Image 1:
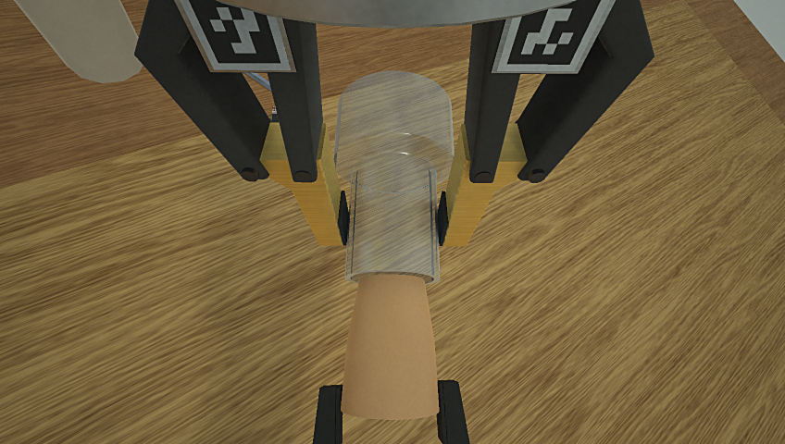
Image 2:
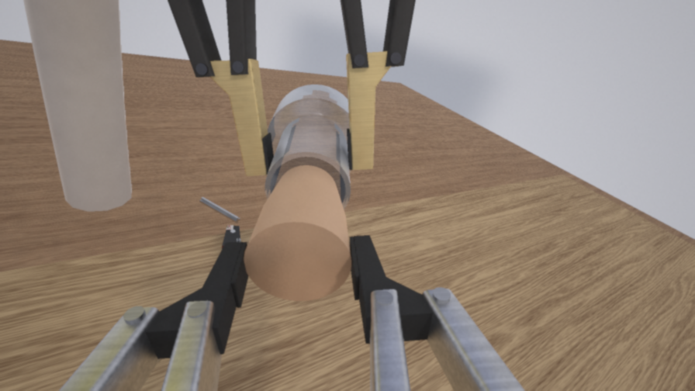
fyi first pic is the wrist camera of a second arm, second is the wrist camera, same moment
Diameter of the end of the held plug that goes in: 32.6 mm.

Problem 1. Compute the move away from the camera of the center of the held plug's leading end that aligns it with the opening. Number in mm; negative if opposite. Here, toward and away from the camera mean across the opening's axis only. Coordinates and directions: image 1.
-0.1

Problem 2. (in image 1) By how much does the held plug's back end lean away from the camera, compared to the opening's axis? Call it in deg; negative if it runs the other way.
0

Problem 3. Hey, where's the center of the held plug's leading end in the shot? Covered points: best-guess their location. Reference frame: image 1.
[391, 280]

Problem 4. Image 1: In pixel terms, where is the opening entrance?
[392, 279]

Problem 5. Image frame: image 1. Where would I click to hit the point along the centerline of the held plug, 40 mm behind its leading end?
[390, 392]

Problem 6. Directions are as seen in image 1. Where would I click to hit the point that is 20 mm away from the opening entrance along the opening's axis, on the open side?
[391, 332]

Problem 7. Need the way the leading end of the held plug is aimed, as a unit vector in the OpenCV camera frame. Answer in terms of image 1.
[0.01, -0.94, 0.33]

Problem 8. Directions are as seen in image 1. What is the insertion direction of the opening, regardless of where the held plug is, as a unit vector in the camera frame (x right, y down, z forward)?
[0.01, -0.94, 0.34]

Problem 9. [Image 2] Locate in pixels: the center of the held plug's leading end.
[307, 191]

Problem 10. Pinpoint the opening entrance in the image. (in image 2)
[308, 191]

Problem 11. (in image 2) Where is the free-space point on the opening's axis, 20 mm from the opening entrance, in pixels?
[304, 217]

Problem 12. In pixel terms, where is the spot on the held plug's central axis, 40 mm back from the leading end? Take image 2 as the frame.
[299, 253]

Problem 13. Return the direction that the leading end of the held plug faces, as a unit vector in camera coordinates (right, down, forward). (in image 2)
[-0.03, -0.53, 0.85]

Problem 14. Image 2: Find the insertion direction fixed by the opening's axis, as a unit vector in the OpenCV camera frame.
[-0.03, -0.52, 0.85]

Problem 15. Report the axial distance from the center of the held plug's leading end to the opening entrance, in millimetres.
0.3 mm

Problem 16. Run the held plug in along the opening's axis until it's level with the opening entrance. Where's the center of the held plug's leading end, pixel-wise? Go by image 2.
[307, 191]

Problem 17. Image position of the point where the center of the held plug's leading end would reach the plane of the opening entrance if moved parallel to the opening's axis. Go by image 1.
[391, 279]

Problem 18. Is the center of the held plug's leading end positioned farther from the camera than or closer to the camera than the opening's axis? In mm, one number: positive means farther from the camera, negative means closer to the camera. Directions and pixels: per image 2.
0.1
